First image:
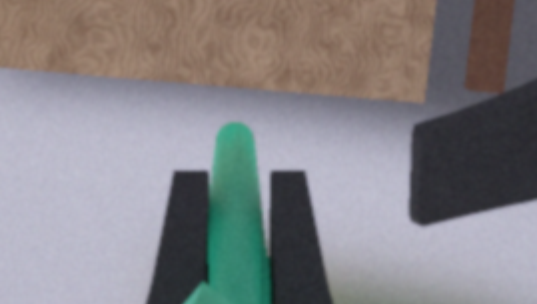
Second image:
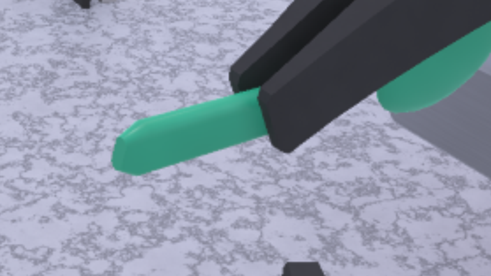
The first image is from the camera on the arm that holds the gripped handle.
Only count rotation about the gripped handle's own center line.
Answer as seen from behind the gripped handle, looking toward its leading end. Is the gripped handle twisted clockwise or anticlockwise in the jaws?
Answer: anticlockwise
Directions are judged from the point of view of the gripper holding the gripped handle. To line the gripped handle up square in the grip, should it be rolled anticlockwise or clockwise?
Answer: clockwise
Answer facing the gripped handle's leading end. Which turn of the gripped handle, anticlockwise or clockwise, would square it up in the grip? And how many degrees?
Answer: anticlockwise, 6.8 degrees
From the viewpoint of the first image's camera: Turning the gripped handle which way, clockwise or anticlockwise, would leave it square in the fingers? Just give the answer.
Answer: clockwise
